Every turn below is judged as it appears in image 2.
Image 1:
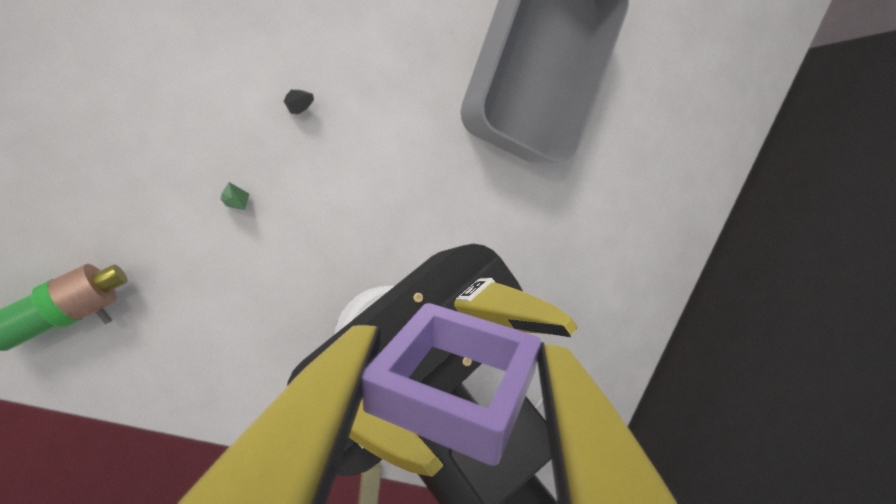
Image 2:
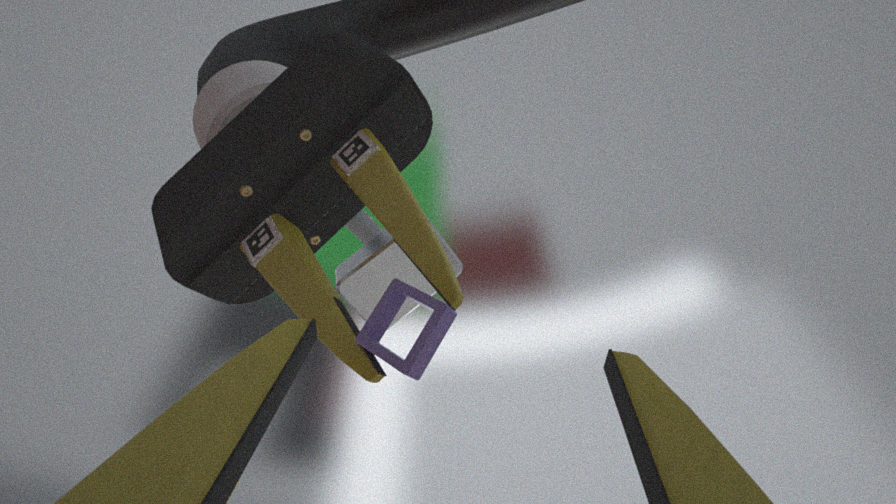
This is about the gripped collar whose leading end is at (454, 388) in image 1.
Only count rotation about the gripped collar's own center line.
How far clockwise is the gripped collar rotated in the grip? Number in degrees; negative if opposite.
-19
